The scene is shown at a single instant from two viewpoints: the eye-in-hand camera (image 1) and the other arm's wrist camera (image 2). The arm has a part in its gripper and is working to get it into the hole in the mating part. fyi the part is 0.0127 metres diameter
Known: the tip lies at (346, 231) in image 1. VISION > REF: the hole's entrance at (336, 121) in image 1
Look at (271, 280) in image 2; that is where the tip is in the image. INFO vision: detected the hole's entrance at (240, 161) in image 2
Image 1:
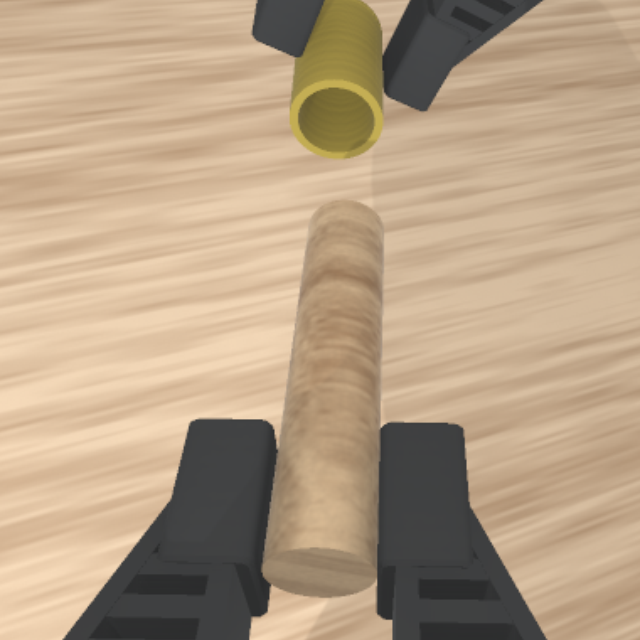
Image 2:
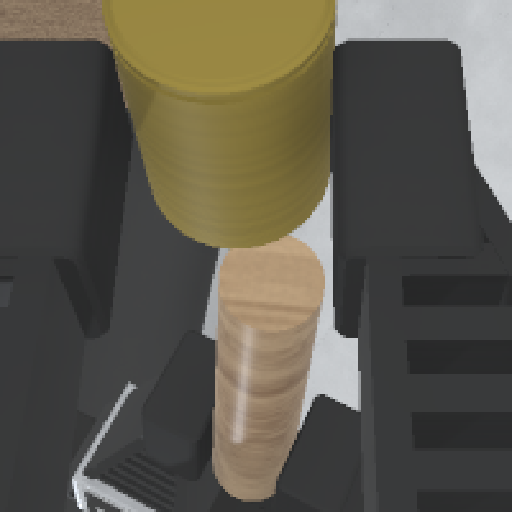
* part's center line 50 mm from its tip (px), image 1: (326, 492)
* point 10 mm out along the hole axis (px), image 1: (334, 156)
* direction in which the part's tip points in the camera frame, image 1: [0.01, -0.76, 0.65]
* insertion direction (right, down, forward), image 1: [-0.01, -0.84, 0.54]
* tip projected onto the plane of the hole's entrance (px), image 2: (263, 172)
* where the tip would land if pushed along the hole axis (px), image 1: (349, 121)
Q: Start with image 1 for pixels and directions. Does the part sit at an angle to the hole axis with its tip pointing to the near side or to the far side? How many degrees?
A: far side, 8°
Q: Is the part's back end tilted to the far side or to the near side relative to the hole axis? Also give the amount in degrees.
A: near side, 8°
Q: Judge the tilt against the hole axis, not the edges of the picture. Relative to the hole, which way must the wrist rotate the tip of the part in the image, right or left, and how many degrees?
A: Left, 2 degrees
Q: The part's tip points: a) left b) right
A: b
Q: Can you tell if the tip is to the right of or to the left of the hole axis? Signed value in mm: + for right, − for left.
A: 3
